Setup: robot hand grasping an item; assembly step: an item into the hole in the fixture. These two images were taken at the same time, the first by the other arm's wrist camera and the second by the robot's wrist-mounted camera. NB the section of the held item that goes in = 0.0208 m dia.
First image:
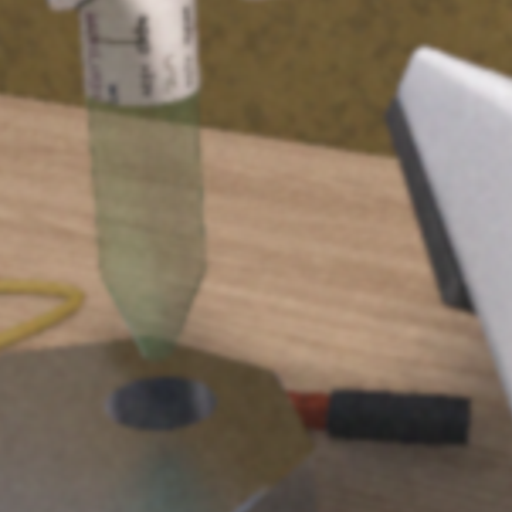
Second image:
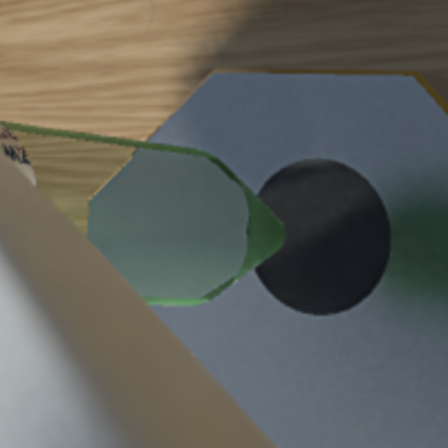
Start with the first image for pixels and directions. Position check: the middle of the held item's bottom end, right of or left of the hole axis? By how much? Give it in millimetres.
0 mm
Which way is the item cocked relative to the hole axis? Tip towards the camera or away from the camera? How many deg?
0°
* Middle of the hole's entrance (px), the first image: (160, 403)
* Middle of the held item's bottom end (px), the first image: (157, 355)
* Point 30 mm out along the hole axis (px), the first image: (153, 268)
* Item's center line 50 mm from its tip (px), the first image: (143, 117)
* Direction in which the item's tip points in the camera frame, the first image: [0.04, 0.92, 0.40]
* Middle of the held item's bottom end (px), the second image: (269, 233)
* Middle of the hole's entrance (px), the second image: (315, 236)
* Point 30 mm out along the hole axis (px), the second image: (179, 224)
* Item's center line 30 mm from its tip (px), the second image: (122, 220)
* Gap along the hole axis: 11 mm
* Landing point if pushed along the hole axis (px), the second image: (316, 237)
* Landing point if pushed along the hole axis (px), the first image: (160, 403)
